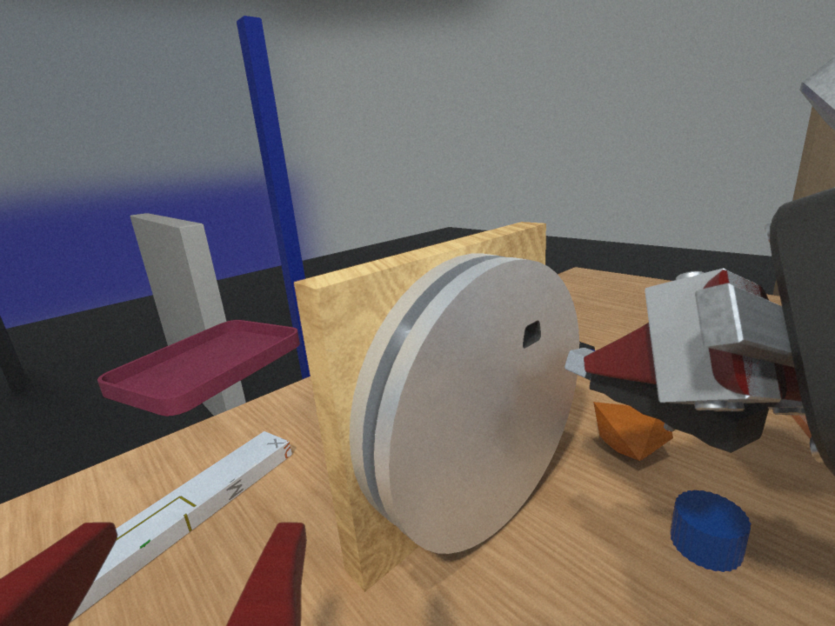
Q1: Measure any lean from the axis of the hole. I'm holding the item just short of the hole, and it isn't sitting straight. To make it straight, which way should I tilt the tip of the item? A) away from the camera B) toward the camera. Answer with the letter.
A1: B
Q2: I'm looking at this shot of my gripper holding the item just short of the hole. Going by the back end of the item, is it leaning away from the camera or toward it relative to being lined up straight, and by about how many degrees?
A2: Toward the camera, 11°
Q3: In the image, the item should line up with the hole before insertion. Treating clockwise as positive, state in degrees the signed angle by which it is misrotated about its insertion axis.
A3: +9°
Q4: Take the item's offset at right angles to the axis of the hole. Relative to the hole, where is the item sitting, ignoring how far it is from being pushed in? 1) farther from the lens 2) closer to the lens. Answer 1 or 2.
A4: 2
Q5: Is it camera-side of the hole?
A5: Yes.
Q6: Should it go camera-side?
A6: No.
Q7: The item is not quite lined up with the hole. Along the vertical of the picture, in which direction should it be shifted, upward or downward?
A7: Upward
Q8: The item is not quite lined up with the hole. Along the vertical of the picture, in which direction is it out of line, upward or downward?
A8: Downward
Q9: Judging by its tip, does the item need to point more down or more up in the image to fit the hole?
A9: down
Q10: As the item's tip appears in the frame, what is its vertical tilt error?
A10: Tip tilted up
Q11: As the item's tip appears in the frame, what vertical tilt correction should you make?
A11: Tip tilted down
